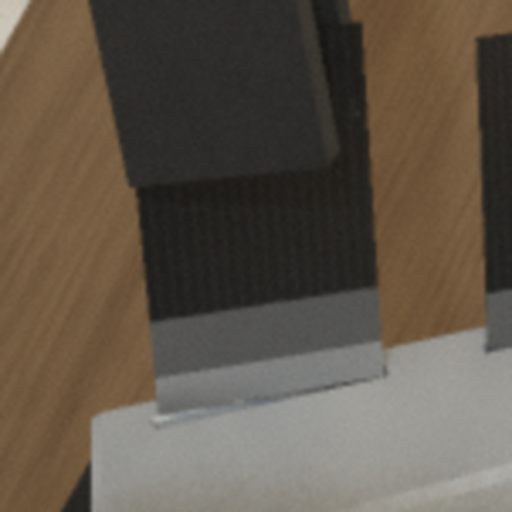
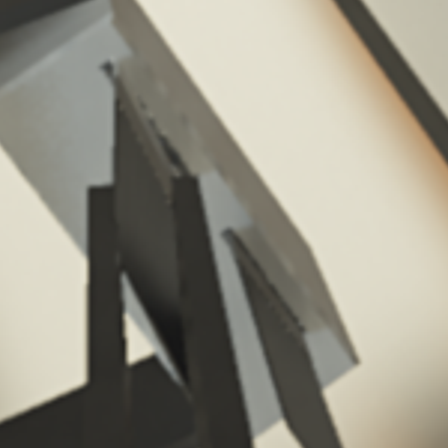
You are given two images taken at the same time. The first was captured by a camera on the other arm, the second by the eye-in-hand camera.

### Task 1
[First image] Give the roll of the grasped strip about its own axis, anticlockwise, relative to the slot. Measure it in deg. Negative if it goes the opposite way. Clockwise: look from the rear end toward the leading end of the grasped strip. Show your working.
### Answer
Across its leading end, its midline runs from (160, 411) to (382, 373)
Matched to the slot, that would run from (160, 422) to (379, 364)
So it's rolled about 8° clockwise
=> -8

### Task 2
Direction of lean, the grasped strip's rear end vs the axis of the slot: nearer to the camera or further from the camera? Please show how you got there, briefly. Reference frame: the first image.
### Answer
If it were straight, the grasped strip would be seen about 60° from end-on
It's seen about 54° from end-on
Its rear end leans 60 - 54 = 6° nearer to the camera, so its leading end points further from the camera
=> Nearer

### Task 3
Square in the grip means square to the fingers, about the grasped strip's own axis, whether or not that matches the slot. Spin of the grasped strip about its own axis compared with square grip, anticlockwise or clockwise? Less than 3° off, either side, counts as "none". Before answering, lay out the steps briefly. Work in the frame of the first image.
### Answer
Across its leading end, its midline runs from (160, 411) to (382, 373)
Square in the fingers, that would run from (170, 384) to (379, 400)
So it's rolled about 21° anticlockwise
=> Anticlockwise

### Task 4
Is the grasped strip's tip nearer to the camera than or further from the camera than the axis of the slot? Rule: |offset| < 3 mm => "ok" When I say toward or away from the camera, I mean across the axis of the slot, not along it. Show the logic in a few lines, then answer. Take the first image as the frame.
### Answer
The first image: leading end at (273, 392), slot at (273, 396)
The second image: leading end at (147, 123), slot at (147, 121)
Let g be the gap along the axis, d the offset away from the first image's camera, and s the offset to the right in the first image
s ≈ 0.0 mm
In the first image it looks 0.4 mm out along the axis: 0.87 g + 0.5 d = 0.4
In the second image it looks -0.1 mm across the axis (right is positive): 0.97 d + 0.24 s = -0.1
Solving: g = 0.5 mm, d = -0.1 mm
=> ok
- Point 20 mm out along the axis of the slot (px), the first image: (263, 203)
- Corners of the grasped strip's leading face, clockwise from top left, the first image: (160, 409), (381, 371), (382, 376), (160, 414)
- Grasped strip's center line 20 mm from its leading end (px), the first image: (258, 210)
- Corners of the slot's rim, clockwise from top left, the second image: (101, 66), (110, 60), (192, 174), (183, 180)
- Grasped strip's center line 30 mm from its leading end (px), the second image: (152, 274)
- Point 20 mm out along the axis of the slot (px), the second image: (167, 209)
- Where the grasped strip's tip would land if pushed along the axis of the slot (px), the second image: (147, 121)
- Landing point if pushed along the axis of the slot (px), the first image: (273, 396)
